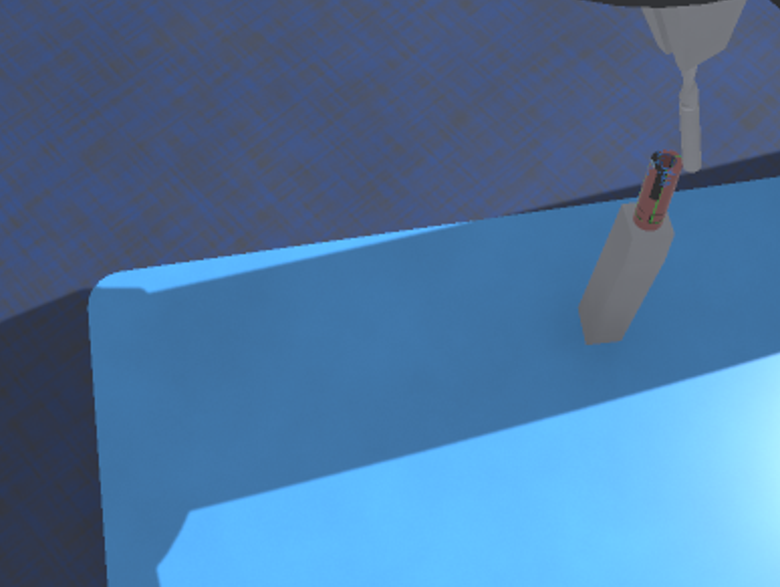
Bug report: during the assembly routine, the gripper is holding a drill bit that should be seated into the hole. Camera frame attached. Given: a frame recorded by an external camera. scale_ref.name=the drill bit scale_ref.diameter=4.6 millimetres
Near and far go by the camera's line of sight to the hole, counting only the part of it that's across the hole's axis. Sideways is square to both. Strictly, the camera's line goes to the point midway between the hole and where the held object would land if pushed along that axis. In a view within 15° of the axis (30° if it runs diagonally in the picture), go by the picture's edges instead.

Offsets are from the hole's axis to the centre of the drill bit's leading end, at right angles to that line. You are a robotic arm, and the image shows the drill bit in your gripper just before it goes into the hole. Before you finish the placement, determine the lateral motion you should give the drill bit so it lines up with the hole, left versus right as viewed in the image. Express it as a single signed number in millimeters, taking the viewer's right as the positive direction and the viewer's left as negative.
-6.5 mm

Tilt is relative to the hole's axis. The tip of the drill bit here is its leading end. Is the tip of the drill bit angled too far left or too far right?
Too far right

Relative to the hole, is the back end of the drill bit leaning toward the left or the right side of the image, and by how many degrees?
Toward the left side, 13.2 degrees

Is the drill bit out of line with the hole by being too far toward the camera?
Yes
